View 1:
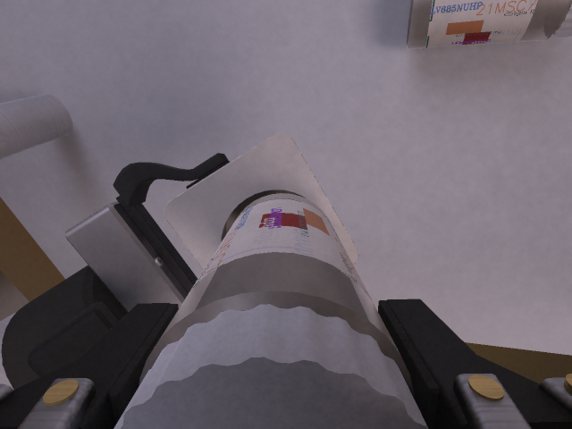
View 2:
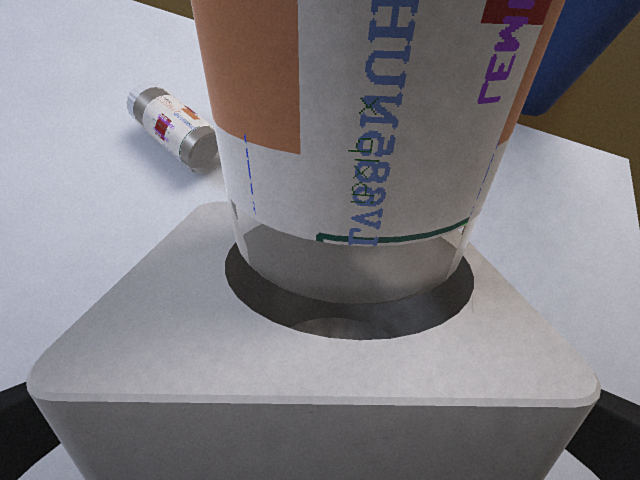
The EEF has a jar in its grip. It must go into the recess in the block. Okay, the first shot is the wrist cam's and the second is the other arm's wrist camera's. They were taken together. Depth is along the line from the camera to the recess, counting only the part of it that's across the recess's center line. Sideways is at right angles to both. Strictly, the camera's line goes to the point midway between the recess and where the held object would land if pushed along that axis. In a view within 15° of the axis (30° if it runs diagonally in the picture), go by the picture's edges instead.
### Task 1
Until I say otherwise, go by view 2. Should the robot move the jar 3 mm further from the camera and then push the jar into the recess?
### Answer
No. That move goes the wrong way. Swing the jar's rear end 10° further from the camera, pivoting on its leading end. Shift the jar 3 mm nearer to the camera. Then guide it straight in.

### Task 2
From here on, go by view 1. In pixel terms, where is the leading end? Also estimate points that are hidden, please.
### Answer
(282, 243)

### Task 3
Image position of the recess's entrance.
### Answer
(276, 244)

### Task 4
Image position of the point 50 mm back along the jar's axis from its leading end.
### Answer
(280, 294)

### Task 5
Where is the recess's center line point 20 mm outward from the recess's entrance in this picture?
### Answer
(281, 255)

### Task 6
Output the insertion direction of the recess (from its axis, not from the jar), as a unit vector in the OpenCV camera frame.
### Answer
[-0.13, -0.15, 0.98]

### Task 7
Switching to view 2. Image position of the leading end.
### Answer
(346, 227)

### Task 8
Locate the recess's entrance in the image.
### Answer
(346, 252)

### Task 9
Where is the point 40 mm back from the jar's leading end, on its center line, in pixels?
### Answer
(364, 24)

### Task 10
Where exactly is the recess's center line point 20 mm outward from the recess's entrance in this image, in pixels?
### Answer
(351, 170)

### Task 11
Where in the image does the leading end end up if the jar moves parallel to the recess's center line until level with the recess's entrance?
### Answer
(345, 246)

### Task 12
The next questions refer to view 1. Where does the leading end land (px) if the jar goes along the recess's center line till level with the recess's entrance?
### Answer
(281, 241)

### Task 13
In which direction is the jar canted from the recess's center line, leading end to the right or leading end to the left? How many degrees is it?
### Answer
right, 10°
